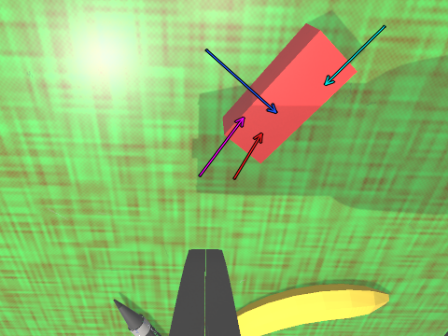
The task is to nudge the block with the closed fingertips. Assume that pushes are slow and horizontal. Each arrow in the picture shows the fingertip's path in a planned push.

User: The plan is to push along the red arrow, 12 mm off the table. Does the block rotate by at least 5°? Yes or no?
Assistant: No
